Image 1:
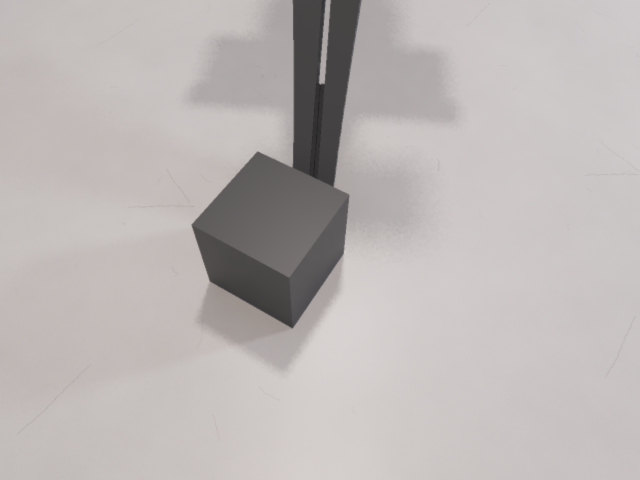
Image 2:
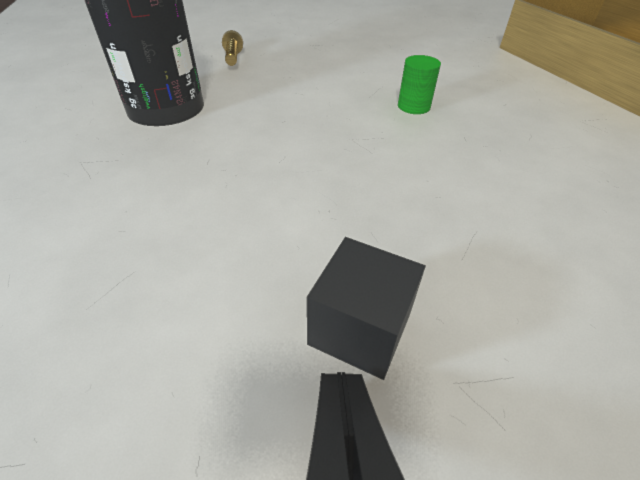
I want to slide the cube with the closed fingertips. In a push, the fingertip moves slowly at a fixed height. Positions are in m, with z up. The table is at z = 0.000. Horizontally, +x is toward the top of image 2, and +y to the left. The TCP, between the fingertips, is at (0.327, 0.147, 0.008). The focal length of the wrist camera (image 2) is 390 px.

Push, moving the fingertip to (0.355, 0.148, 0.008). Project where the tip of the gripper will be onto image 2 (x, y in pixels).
(335, 333)

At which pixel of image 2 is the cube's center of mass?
(364, 306)

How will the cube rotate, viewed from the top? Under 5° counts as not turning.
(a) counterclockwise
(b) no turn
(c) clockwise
c
